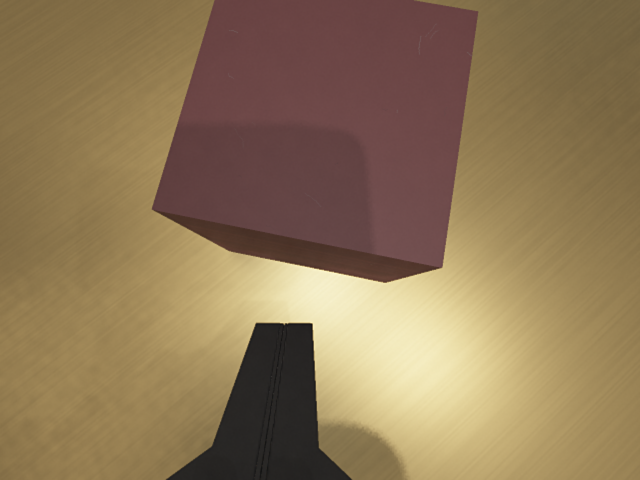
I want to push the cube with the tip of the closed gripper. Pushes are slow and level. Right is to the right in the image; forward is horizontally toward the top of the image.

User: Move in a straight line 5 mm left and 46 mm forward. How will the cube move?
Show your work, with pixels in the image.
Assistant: The push goes from (285, 341) to (270, 187).
In the image, it goes mostly up.
The center of mass is at (323, 161).
The push's line passes left of the center of mass.
Pushing up, left of the center of mass, turns it clockwise.
Answer: It slides, and turns clockwise by about 15° (seen from above).

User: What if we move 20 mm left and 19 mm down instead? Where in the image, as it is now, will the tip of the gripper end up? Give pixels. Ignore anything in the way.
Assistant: (233, 334)

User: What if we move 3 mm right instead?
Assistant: (295, 341)
